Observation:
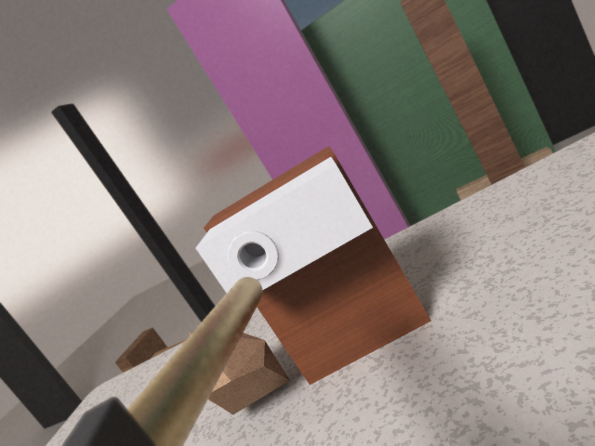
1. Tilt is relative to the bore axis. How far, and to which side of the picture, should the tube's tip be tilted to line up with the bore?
6° to the left
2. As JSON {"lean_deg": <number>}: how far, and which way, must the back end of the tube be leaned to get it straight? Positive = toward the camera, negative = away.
{"lean_deg": -7}
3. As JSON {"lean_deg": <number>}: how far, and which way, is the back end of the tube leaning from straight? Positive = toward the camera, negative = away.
{"lean_deg": 7}
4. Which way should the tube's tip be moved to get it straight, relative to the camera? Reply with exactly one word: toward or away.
toward
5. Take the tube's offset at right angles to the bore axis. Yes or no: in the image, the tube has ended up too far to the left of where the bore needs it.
No
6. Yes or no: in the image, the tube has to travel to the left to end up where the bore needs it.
Yes
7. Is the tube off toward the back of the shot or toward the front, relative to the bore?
Toward the back
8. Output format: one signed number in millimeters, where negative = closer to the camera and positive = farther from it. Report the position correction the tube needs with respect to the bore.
-1.3
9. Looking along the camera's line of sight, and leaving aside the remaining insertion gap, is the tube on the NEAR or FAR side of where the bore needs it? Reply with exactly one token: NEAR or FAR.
FAR
